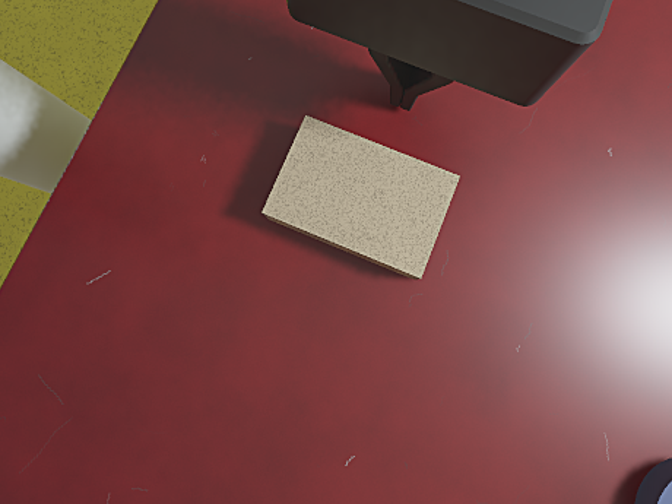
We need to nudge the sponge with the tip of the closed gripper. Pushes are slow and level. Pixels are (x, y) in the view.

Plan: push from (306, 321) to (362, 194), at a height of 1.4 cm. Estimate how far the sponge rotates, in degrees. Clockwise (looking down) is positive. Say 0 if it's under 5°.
0
